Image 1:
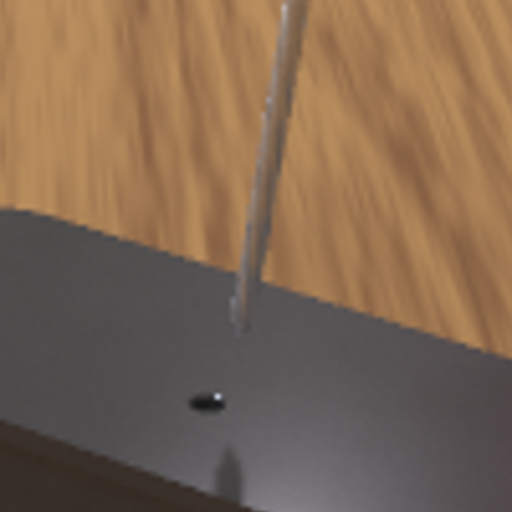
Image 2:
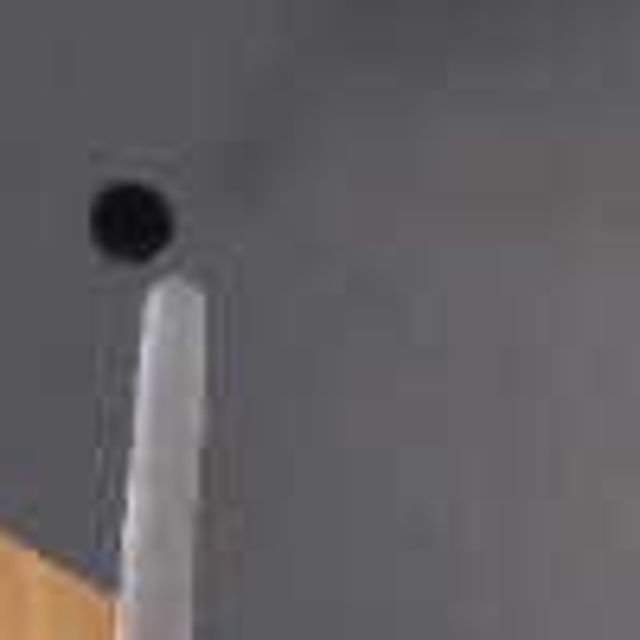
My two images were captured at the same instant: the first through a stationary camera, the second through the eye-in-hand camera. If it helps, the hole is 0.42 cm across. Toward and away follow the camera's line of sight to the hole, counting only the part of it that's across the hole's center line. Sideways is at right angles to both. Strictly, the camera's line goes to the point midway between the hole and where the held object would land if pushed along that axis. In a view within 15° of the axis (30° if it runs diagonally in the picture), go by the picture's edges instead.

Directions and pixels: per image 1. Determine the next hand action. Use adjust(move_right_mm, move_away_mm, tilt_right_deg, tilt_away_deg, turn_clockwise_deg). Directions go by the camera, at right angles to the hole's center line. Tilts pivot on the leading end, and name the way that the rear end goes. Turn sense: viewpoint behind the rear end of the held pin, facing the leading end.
adjust(-3.4, 0.2, -5, 4, 0)
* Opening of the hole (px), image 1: (207, 402)
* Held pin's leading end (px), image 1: (239, 342)
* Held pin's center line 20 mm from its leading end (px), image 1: (264, 195)
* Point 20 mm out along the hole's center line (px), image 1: (215, 252)
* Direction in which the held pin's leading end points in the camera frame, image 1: [-0.13, 0.81, 0.56]
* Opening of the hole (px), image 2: (129, 227)
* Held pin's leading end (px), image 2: (177, 278)
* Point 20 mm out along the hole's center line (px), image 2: (76, 337)
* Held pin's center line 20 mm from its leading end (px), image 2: (167, 427)
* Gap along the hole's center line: 8.4 mm
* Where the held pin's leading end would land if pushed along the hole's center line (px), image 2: (196, 233)
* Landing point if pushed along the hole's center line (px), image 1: (235, 404)
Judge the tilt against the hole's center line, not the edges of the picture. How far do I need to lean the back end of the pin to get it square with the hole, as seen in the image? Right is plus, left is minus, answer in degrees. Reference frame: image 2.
-6°
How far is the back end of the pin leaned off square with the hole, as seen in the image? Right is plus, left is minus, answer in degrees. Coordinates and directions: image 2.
6°
